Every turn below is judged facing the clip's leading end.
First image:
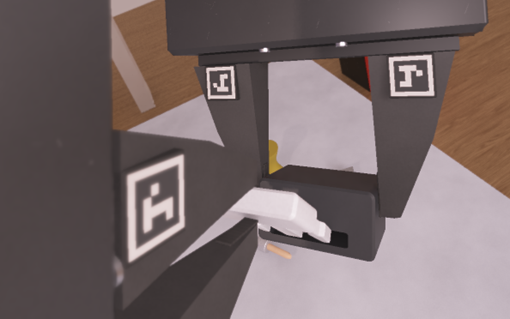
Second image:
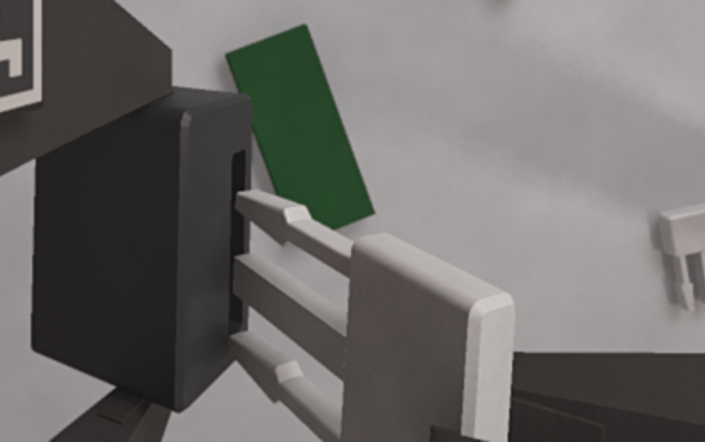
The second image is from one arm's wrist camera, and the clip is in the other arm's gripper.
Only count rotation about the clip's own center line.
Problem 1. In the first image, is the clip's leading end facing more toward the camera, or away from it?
Away

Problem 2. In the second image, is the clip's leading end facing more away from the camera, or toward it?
Away

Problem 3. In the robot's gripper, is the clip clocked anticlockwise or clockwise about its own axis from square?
Clockwise
